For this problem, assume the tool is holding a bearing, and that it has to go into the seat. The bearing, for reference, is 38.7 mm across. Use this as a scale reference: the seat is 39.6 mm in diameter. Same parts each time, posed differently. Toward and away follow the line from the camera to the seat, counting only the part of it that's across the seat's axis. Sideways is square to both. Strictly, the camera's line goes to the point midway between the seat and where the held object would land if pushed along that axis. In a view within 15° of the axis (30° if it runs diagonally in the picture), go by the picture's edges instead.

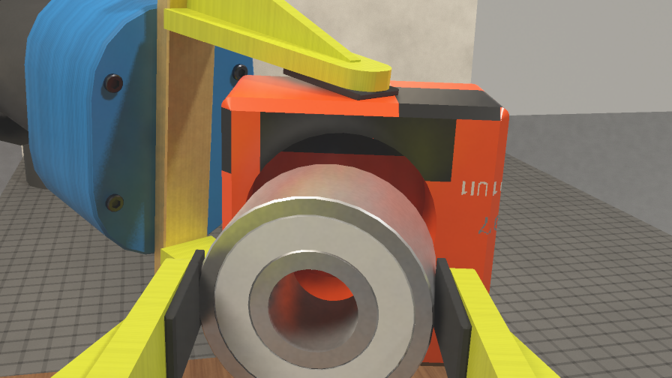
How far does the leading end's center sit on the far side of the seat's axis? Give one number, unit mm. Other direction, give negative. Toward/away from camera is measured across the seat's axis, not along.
2

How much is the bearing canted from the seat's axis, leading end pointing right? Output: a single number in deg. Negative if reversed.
9

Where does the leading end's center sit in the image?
(330, 264)

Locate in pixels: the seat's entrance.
(339, 227)

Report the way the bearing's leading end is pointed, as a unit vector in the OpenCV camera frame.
[0.15, -0.30, 0.94]

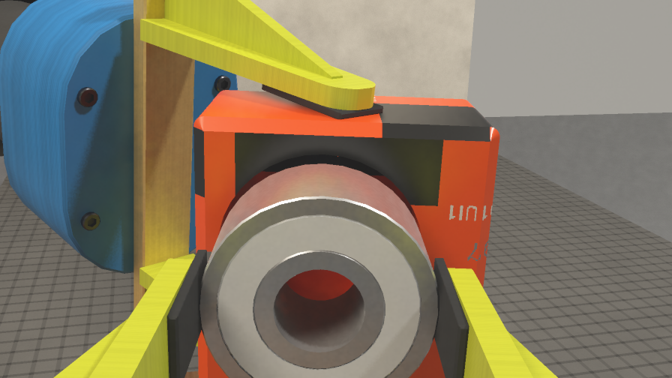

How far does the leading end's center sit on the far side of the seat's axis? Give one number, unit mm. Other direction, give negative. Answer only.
0

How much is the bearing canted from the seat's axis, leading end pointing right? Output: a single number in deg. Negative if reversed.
0

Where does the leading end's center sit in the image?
(320, 264)

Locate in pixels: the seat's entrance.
(320, 254)

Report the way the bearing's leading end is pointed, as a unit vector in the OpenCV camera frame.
[-0.01, -0.30, 0.95]

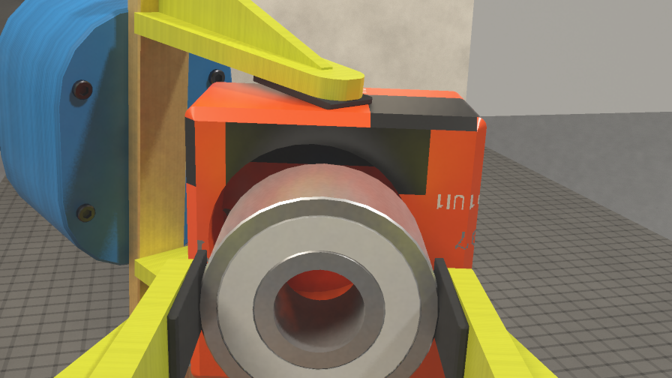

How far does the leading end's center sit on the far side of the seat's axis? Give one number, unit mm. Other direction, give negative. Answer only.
1

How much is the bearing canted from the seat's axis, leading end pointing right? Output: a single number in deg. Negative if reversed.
0

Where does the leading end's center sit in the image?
(320, 264)

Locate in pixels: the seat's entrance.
(309, 242)

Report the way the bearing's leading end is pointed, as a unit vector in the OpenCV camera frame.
[-0.01, -0.30, 0.95]

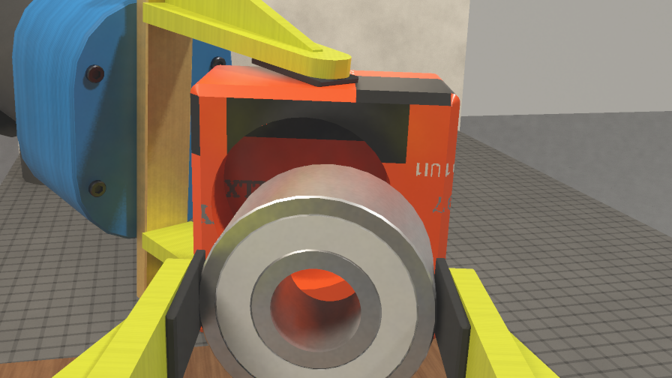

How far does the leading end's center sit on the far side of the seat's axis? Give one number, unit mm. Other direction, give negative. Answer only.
2

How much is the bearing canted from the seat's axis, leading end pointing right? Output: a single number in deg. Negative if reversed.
6

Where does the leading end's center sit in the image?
(327, 265)

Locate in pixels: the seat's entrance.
(302, 206)

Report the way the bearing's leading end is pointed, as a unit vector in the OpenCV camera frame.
[0.10, -0.29, 0.95]

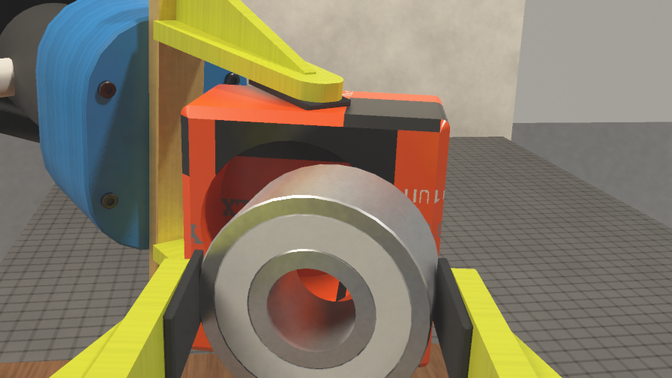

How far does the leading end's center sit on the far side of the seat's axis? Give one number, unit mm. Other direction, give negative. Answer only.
-5

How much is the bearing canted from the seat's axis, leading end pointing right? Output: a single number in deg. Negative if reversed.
6

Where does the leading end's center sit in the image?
(333, 265)

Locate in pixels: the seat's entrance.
(290, 229)

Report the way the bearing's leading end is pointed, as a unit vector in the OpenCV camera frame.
[0.19, -0.29, 0.94]

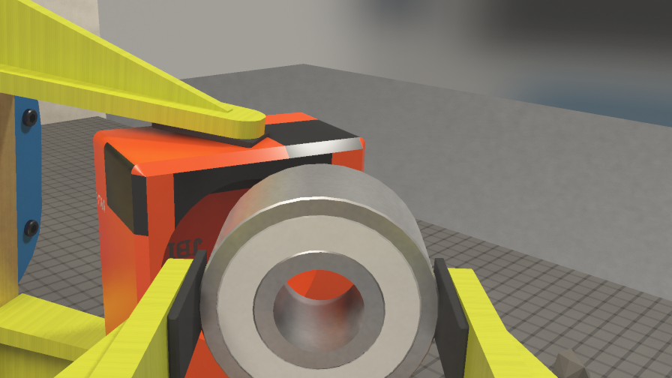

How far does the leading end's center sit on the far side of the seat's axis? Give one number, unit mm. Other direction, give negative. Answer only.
-9

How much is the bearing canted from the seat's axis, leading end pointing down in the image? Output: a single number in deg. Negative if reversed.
-21

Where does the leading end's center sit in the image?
(320, 264)

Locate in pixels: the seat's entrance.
(245, 263)

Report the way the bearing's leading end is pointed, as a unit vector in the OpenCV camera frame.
[-0.01, -0.30, 0.95]

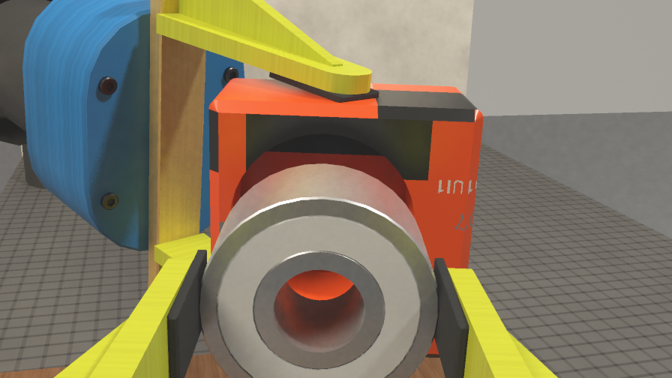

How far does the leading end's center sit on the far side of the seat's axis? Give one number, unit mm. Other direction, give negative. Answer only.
0

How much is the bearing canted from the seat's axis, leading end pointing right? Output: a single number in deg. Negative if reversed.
0

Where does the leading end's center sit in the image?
(320, 264)

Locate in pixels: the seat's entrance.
(322, 224)

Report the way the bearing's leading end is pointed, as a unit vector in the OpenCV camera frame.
[-0.01, -0.30, 0.95]

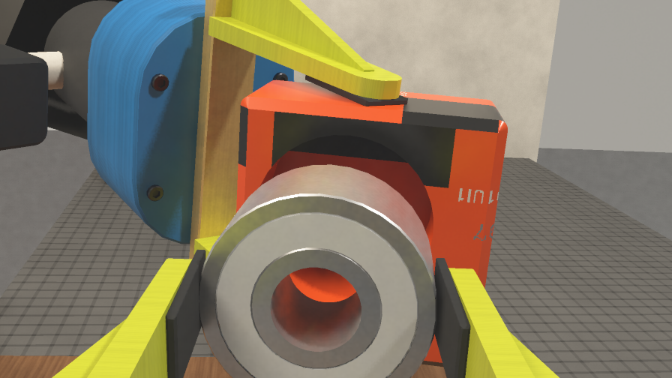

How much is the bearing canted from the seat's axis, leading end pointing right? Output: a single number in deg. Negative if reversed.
-2

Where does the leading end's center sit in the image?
(327, 266)

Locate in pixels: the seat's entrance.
(342, 224)

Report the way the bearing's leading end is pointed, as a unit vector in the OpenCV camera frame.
[0.09, -0.27, 0.96]
